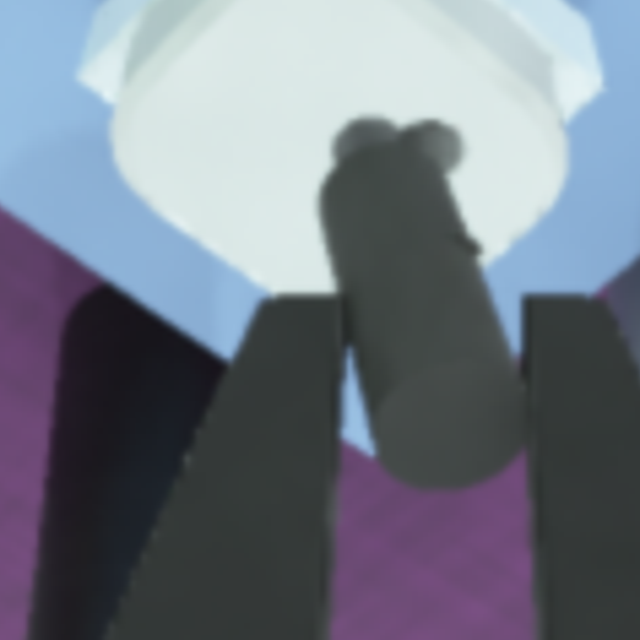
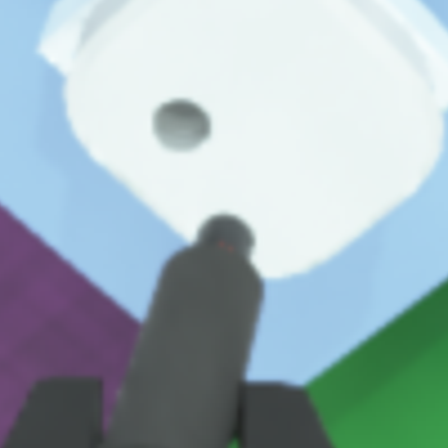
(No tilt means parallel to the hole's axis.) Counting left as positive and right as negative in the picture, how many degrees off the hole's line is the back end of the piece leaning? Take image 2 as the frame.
8°

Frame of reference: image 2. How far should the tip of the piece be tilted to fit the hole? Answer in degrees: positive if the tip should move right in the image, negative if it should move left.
-8°

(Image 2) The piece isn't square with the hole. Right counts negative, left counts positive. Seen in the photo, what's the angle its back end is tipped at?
8°

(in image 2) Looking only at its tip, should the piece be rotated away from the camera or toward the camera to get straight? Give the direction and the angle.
Away from the camera, 4°

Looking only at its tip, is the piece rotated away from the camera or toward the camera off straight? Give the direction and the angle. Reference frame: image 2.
Toward the camera, 4°

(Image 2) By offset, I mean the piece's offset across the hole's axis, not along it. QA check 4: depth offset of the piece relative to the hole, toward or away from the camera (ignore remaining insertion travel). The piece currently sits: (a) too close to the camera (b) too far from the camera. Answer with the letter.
b

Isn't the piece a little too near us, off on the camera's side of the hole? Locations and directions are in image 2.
No

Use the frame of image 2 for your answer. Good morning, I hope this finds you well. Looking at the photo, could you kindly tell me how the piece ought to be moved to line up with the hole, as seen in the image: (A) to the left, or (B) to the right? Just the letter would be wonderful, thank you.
A

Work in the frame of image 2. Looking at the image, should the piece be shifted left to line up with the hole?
Yes
